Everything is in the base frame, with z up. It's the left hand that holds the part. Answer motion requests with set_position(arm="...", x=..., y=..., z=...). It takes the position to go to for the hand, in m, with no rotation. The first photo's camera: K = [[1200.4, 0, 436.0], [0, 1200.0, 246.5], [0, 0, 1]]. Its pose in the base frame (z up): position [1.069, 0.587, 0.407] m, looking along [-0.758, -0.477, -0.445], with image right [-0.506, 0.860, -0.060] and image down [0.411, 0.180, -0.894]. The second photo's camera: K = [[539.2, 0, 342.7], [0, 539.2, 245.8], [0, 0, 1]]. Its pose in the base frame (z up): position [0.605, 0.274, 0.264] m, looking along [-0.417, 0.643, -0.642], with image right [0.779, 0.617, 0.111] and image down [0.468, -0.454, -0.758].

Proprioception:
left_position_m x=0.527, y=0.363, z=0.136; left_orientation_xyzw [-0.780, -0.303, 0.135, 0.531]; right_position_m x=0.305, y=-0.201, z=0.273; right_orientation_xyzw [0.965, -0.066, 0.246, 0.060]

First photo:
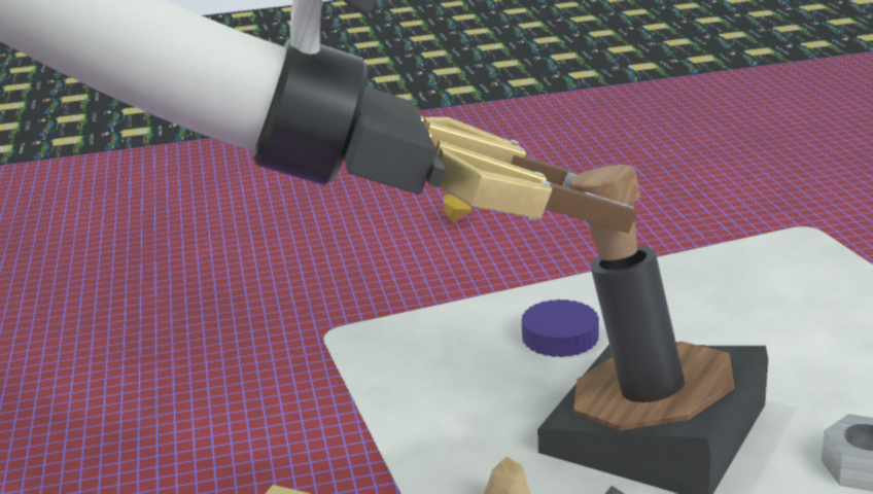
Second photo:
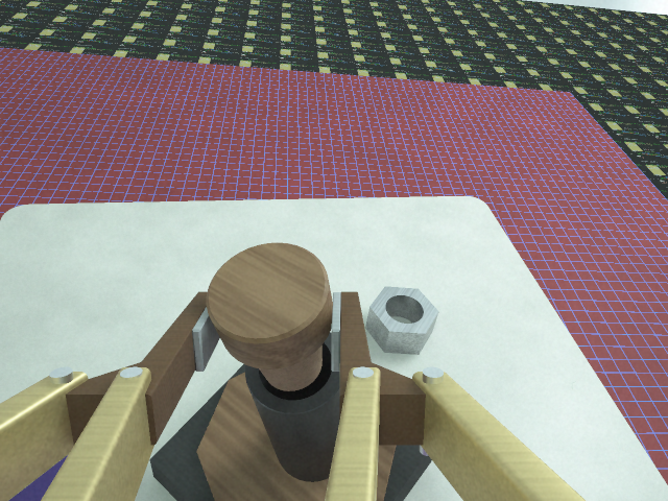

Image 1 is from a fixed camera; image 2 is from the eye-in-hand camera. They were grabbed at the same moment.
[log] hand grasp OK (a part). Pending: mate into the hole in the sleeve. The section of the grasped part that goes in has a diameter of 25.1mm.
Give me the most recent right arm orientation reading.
[0.965, -0.066, 0.246, 0.060]

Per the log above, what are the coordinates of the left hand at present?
x=0.527, y=0.363, z=0.136
